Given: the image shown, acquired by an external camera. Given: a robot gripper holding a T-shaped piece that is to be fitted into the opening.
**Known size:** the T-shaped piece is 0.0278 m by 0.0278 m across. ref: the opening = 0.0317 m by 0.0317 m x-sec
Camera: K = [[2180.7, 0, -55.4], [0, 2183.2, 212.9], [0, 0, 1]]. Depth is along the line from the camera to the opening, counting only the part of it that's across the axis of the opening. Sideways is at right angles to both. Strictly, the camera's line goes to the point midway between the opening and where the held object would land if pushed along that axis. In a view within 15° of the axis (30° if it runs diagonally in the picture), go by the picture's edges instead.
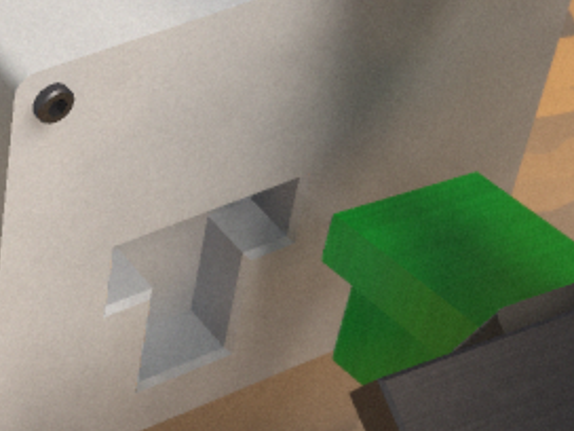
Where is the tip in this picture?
(378, 268)
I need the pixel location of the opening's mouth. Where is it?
(198, 294)
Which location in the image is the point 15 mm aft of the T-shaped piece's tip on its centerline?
(450, 325)
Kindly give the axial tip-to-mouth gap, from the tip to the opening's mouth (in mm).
11.8 mm
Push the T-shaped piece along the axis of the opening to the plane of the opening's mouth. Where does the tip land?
(328, 218)
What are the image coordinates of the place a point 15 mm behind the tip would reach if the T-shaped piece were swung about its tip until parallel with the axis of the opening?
(444, 335)
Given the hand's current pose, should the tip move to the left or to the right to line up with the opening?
Left
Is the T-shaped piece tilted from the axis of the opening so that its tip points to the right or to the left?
Left
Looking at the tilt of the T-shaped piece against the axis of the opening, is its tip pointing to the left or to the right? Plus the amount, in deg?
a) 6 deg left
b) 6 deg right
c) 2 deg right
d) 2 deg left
a
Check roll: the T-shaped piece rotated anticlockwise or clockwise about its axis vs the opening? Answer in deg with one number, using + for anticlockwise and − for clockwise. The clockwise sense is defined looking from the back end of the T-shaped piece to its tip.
-9
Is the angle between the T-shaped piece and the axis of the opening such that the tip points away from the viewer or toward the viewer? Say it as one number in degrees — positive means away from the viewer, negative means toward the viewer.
3
